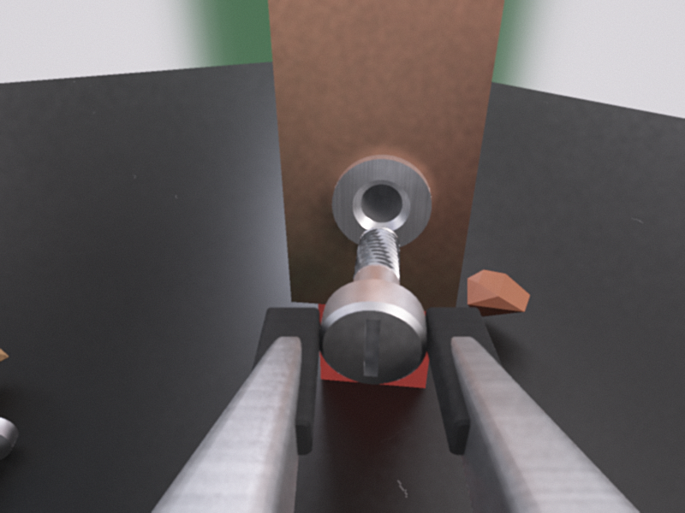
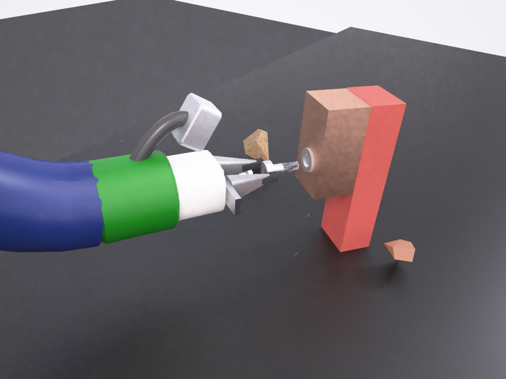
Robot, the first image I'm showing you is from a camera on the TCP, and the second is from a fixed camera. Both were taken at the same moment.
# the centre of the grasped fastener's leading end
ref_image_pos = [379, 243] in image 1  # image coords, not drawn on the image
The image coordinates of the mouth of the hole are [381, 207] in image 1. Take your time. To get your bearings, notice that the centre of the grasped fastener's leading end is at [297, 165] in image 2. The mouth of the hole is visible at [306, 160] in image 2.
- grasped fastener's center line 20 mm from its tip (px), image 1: [375, 291]
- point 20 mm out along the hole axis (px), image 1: [377, 245]
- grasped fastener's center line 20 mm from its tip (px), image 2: [279, 168]
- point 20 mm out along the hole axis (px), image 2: [288, 162]
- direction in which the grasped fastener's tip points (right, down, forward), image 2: [0.94, -0.14, 0.32]
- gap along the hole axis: 9 mm
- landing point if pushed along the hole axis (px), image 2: [305, 164]
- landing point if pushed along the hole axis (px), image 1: [380, 225]
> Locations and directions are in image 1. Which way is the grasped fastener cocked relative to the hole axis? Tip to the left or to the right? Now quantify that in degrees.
1° left
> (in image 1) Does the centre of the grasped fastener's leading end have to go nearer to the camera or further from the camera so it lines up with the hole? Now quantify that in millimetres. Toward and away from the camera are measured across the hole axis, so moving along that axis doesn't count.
5 mm nearer
